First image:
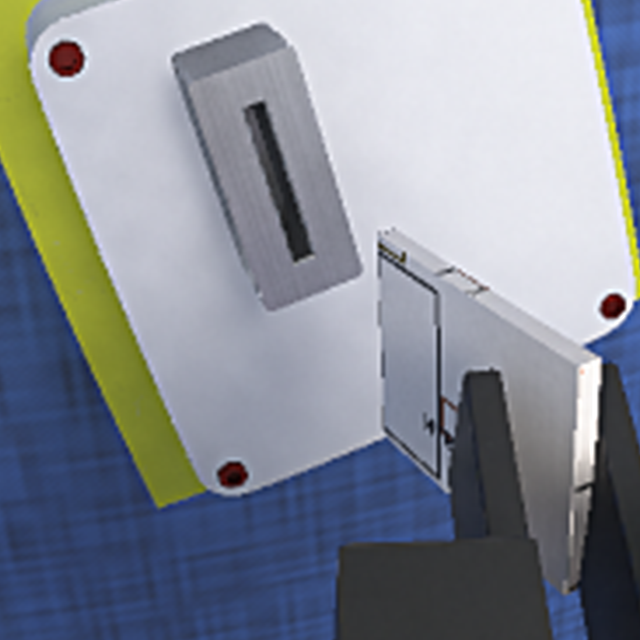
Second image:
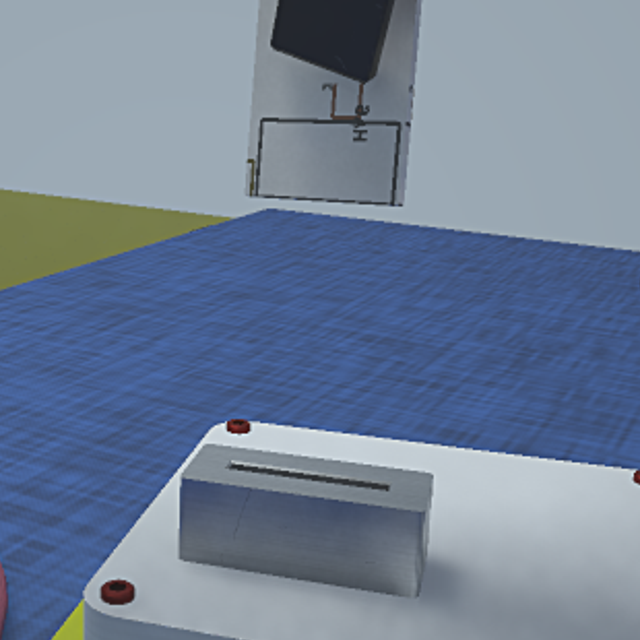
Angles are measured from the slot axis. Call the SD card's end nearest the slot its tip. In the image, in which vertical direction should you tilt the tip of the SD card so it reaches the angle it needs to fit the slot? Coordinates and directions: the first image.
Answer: Up
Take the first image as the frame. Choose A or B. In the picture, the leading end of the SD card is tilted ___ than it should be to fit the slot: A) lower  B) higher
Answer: A
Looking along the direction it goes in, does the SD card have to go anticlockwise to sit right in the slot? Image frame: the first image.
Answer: Yes
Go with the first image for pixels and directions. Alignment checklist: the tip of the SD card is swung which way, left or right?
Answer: left
